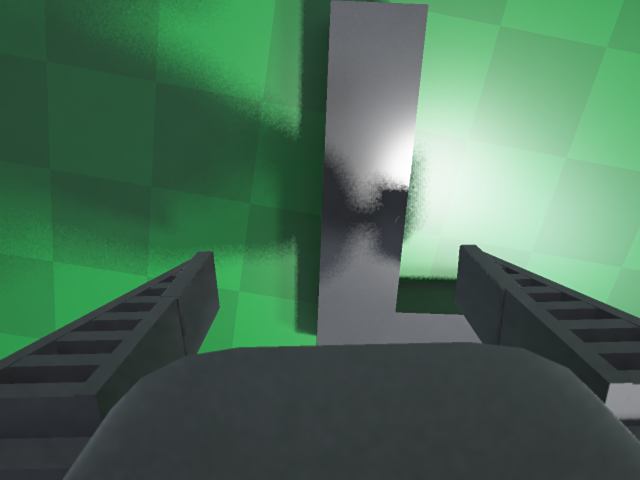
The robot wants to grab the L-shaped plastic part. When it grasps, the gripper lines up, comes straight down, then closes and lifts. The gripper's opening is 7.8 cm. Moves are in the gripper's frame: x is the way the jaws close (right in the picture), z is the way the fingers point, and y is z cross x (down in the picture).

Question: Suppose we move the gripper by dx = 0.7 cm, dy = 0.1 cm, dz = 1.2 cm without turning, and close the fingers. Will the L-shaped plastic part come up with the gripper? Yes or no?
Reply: No

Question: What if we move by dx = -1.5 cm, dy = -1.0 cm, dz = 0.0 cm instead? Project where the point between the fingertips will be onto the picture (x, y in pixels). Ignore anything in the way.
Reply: [287, 249]

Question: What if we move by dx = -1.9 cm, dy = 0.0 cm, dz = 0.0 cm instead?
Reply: [277, 278]

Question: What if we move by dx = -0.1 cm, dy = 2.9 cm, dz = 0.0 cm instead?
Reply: [333, 354]
